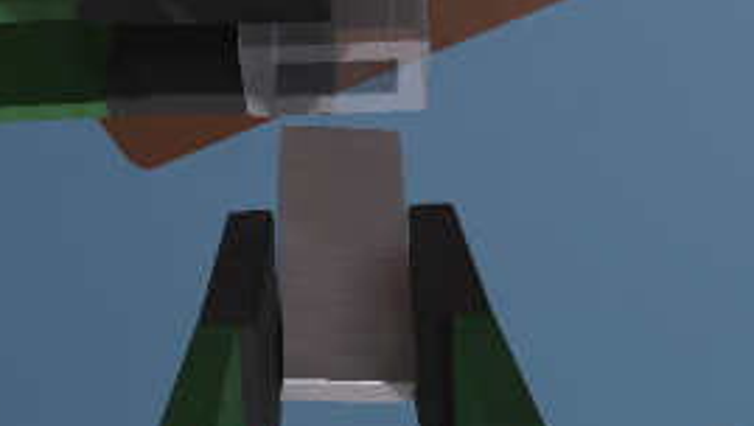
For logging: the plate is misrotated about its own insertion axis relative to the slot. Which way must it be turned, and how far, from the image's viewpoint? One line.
counterclockwise 8 degrees
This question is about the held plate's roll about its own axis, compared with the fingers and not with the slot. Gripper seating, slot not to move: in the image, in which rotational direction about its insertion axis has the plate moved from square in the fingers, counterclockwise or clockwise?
Clockwise
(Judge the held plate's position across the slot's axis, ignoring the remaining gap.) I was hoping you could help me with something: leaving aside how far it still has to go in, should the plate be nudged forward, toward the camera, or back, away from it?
back
